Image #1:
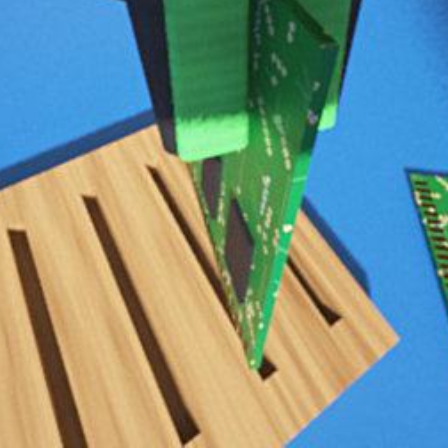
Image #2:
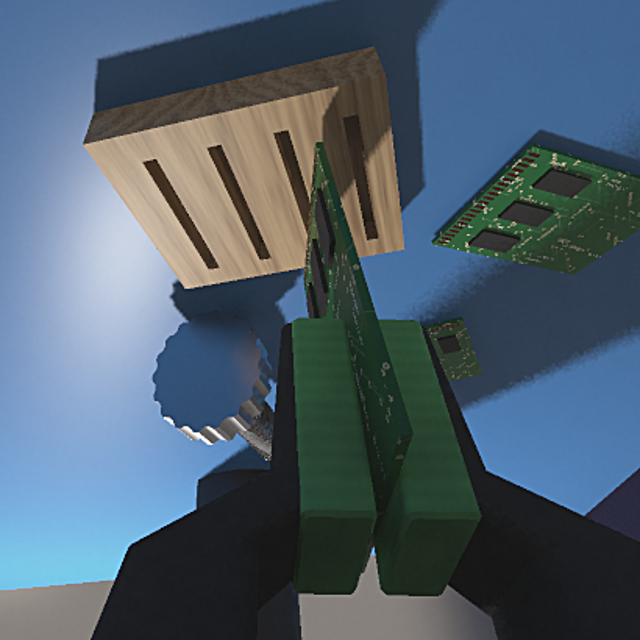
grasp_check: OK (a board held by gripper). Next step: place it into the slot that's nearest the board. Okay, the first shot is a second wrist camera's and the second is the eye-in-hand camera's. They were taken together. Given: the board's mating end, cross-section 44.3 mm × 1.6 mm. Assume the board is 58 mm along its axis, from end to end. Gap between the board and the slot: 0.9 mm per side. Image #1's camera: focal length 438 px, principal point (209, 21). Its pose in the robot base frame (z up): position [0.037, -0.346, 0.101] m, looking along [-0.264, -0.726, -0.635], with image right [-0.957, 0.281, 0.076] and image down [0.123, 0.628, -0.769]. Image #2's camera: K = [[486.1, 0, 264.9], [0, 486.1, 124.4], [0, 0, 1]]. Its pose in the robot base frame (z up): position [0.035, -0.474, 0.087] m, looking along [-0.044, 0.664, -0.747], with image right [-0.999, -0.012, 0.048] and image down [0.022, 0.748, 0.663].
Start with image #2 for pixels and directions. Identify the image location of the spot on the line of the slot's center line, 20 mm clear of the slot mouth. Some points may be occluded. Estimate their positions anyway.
(311, 270)

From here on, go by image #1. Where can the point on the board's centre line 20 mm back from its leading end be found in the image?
(219, 162)

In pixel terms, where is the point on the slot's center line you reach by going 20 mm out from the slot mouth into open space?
(208, 199)

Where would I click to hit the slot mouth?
(200, 250)

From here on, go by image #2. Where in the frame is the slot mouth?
(302, 197)

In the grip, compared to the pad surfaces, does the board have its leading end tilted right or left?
Left

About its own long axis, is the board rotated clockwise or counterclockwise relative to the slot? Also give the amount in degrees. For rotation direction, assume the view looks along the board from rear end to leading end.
Clockwise, 15.7°

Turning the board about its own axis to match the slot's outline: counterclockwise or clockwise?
Counterclockwise

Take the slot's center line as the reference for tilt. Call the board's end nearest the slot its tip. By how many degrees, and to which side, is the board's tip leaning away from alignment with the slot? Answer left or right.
3.0 degrees, left

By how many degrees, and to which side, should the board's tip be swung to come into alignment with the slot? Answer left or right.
3.0 degrees, right

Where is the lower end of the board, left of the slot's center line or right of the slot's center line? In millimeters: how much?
Right, 1.7 mm

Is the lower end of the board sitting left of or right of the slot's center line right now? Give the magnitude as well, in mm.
Right, 1.7 mm

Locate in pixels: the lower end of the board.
(311, 219)

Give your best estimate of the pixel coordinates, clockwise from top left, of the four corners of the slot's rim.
(273, 133), (288, 129), (324, 248), (312, 250)

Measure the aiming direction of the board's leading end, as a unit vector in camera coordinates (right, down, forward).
[-0.08, -0.54, 0.84]

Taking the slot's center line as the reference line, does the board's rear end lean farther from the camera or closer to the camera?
Closer

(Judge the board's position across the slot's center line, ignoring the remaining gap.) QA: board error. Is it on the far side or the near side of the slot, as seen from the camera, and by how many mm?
Far side, 0.6 mm

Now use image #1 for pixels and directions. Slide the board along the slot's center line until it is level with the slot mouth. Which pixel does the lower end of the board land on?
(209, 250)

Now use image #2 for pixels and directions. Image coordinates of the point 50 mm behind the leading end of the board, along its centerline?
(364, 452)

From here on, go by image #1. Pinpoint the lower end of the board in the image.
(211, 235)

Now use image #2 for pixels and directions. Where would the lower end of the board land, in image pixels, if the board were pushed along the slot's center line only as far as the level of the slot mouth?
(308, 198)
